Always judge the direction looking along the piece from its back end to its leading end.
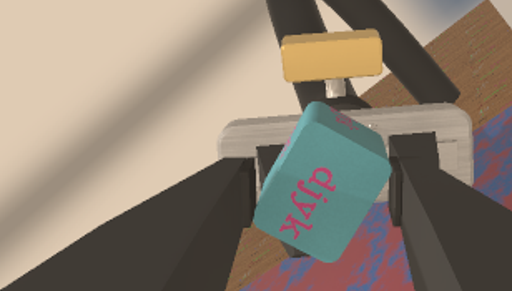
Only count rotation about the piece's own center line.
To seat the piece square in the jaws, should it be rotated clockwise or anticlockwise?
Anticlockwise

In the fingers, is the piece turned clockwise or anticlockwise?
Clockwise
